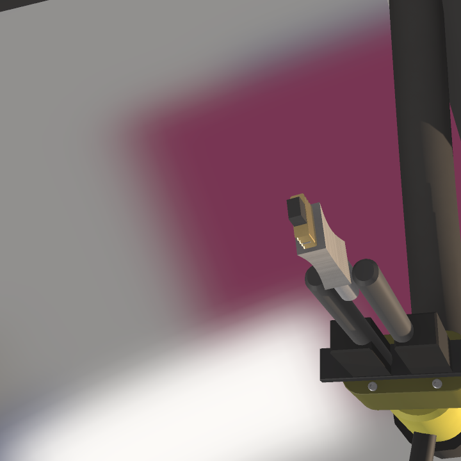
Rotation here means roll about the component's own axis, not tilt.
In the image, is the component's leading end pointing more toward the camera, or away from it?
Toward
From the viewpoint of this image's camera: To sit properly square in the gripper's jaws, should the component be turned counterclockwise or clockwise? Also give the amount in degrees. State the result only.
Clockwise, 7°
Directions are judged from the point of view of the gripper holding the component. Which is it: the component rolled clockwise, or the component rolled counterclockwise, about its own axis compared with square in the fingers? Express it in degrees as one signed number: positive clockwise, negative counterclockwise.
7
